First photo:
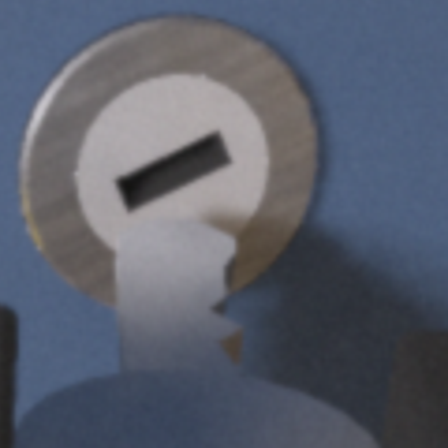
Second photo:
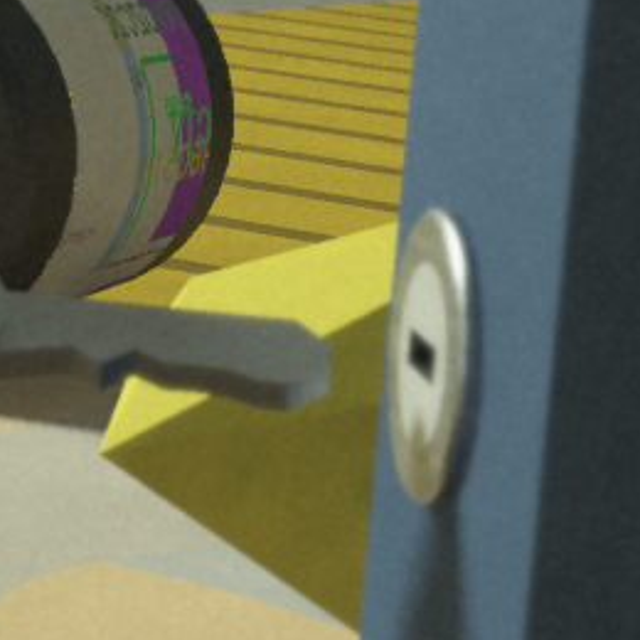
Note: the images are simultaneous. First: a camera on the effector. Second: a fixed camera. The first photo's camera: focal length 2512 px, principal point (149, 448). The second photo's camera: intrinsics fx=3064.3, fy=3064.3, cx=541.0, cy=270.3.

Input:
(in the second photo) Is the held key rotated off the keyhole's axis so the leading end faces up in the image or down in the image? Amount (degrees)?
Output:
3° down
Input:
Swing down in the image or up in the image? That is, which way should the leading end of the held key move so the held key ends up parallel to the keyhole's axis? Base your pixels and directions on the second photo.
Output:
up
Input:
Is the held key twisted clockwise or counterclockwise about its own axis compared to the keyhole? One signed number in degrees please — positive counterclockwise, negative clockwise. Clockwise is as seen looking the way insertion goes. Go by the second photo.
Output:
-26
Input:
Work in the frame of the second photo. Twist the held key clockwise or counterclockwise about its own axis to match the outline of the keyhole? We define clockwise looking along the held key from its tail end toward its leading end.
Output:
counterclockwise
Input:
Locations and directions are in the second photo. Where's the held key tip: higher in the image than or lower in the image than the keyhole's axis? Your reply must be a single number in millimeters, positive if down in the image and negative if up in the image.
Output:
1.3
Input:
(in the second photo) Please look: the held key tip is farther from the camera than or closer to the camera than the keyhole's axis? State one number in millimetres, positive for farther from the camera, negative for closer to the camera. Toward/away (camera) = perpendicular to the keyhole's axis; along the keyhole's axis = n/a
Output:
2.7
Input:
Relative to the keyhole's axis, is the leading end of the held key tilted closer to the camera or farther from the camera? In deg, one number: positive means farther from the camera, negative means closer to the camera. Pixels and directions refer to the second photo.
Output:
-14
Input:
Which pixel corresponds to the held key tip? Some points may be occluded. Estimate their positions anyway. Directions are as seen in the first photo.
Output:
(175, 235)
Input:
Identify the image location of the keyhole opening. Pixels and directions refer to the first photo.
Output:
(173, 171)
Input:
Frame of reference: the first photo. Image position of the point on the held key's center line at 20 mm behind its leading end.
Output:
(187, 362)
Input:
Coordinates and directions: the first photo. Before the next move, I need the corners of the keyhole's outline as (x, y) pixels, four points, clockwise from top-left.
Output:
(112, 179), (219, 128), (233, 163), (127, 213)
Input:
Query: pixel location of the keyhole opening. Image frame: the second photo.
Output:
(422, 356)
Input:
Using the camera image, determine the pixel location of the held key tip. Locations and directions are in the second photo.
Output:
(330, 369)
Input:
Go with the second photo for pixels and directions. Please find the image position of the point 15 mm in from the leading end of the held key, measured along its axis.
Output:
(132, 350)
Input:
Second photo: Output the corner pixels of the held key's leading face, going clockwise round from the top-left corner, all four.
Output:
(332, 346), (330, 373), (327, 393), (330, 365)
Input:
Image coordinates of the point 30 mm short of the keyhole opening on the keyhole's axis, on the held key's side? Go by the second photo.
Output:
(22, 339)
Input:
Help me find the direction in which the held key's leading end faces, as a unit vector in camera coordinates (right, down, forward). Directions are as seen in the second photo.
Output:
[0.99, 0.10, 0.05]
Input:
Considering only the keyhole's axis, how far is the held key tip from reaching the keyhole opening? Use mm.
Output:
6.4 mm
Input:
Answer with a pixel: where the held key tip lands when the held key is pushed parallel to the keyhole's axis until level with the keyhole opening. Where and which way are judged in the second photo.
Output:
(412, 373)
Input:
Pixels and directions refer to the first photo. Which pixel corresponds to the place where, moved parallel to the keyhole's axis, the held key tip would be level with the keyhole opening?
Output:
(152, 207)
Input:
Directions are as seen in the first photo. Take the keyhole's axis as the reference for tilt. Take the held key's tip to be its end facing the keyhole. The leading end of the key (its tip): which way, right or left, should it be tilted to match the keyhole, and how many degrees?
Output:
Left, 13°
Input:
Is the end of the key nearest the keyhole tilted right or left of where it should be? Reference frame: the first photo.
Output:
right
